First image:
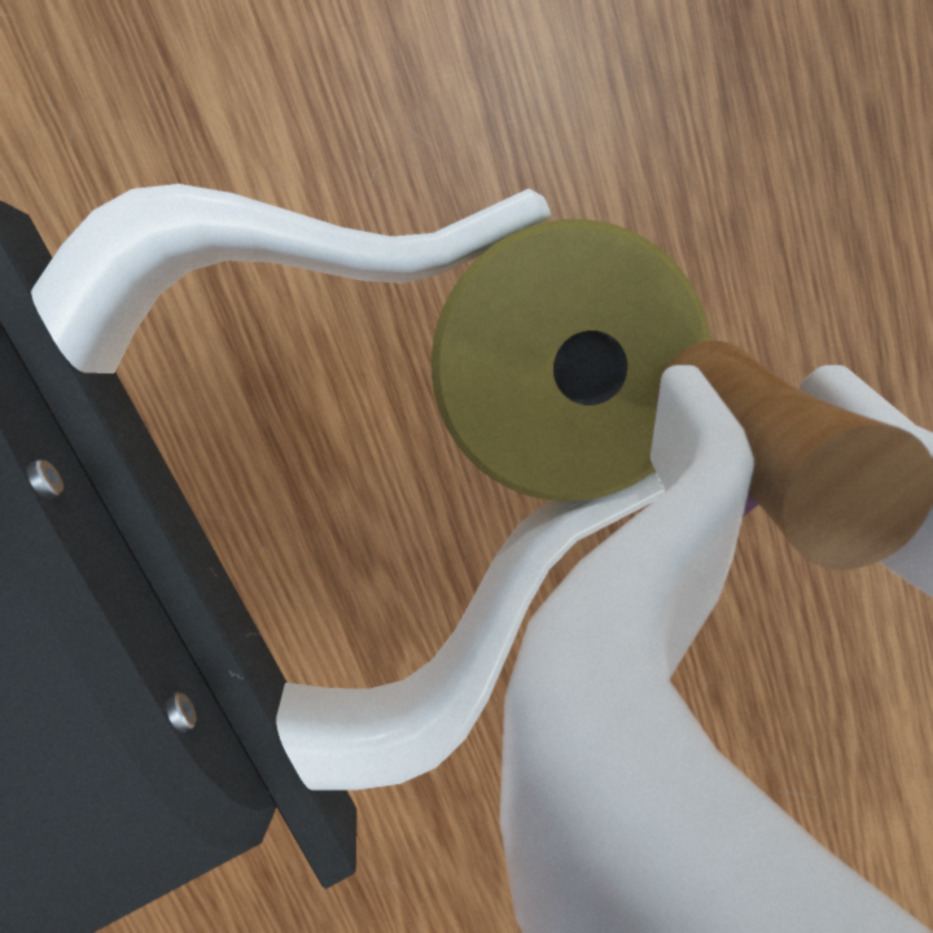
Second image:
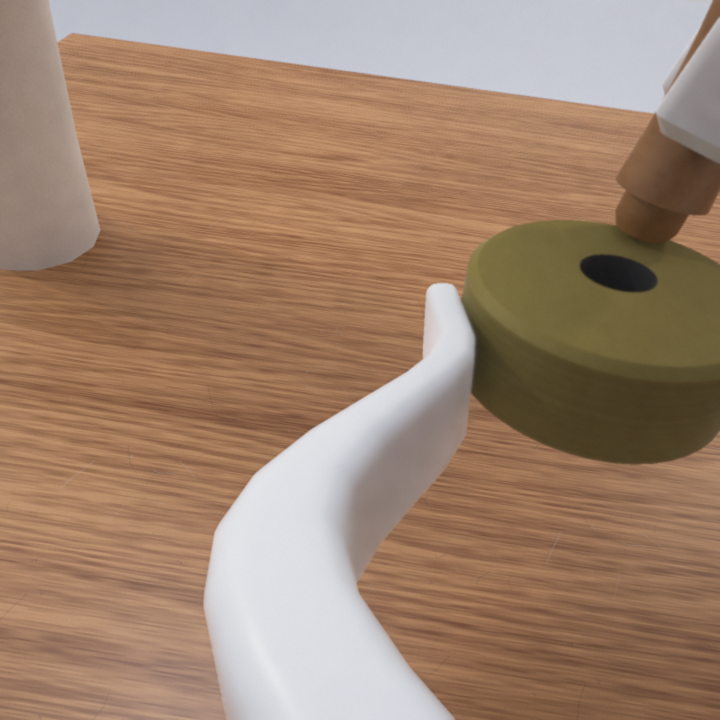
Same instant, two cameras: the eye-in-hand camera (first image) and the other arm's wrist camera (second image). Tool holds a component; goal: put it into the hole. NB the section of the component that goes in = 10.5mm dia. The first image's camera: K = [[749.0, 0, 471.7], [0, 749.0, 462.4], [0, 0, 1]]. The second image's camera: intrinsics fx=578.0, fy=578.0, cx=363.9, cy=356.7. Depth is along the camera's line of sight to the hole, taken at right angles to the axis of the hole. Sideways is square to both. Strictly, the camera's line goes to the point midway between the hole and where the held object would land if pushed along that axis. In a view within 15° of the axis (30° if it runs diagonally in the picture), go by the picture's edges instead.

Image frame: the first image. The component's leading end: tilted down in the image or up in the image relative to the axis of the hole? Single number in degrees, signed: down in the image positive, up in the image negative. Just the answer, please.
-8.4
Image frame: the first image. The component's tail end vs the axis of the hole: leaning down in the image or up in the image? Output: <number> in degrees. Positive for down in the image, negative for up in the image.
8.4
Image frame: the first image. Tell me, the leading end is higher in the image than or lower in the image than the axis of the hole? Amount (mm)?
2 mm lower
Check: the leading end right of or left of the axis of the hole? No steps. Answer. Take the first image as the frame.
Right
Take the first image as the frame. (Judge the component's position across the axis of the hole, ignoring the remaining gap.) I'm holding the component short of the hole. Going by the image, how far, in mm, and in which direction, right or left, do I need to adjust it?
15 mm, left
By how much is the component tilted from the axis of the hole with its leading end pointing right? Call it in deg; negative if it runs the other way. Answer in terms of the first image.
-4.0
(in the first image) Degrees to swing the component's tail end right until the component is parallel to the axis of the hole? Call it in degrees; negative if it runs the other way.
-4.0
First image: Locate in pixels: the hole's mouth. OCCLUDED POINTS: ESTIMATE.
(590, 368)
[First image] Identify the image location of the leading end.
(690, 381)
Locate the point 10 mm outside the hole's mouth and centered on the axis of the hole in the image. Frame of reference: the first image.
(603, 375)
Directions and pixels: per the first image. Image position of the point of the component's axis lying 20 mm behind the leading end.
(748, 421)
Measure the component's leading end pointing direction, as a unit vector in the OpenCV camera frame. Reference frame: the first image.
[-0.09, -0.36, 0.93]
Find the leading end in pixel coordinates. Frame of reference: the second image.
(640, 231)
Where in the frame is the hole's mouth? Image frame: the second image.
(618, 272)
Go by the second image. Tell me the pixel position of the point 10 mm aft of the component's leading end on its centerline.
(672, 173)
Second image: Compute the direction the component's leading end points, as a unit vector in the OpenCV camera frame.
[-0.21, 0.77, 0.61]
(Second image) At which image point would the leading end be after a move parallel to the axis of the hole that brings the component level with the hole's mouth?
(638, 235)
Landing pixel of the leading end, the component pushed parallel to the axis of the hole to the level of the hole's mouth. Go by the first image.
(689, 380)
